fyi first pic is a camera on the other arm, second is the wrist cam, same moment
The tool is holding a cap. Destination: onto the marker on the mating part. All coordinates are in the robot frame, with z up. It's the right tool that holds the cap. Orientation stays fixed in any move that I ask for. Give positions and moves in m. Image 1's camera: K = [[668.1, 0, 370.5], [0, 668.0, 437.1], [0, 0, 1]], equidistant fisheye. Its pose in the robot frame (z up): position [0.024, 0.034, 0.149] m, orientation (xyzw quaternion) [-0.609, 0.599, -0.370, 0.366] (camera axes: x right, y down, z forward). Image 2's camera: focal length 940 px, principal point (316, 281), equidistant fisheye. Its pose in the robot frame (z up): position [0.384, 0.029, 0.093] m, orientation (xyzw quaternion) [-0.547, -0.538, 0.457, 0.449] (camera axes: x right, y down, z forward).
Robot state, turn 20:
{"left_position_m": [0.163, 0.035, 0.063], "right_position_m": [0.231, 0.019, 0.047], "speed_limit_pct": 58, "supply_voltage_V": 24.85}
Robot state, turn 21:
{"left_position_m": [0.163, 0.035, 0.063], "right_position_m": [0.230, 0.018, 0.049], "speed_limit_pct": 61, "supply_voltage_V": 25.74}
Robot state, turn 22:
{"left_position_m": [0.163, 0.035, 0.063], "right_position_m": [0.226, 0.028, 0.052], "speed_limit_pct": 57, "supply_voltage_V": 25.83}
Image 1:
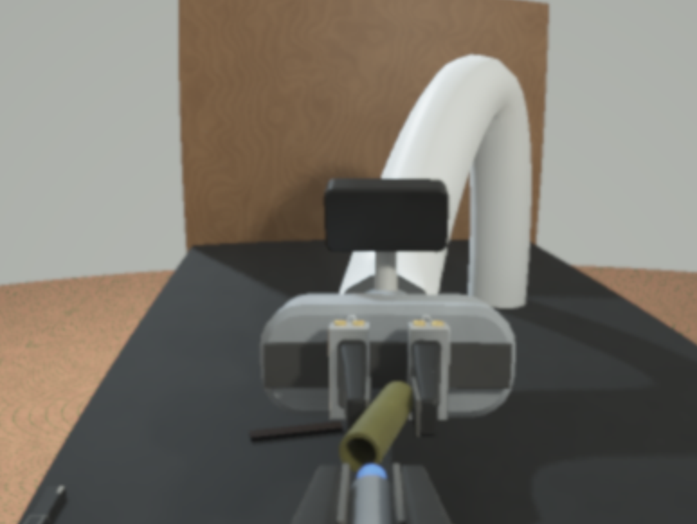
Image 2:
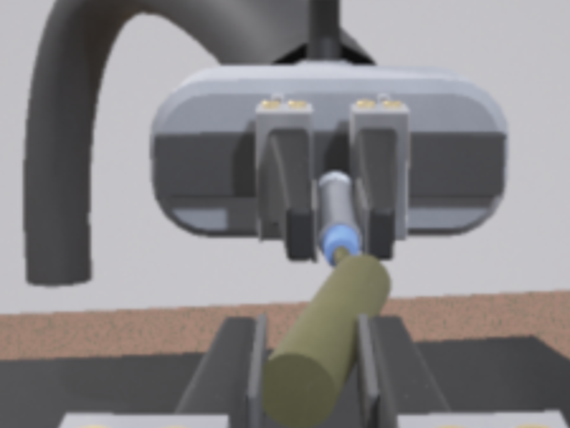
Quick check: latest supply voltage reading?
25.83 V

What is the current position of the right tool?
[0.226, 0.028, 0.052]

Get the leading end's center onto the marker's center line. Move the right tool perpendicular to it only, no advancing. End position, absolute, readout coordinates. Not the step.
[0.226, 0.024, 0.052]
